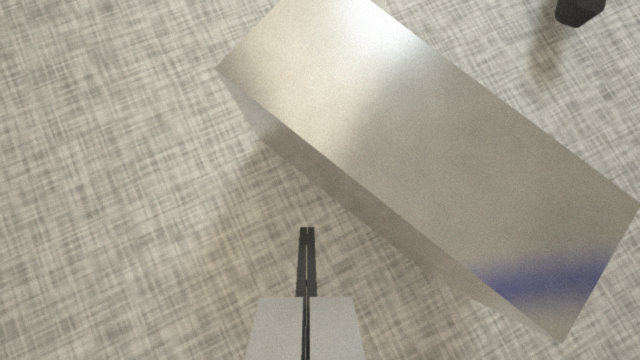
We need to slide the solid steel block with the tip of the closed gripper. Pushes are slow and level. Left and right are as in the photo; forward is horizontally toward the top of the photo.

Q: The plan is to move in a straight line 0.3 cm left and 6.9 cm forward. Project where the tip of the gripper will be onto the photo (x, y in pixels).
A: (302, 121)

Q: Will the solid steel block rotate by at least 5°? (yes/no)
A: yes
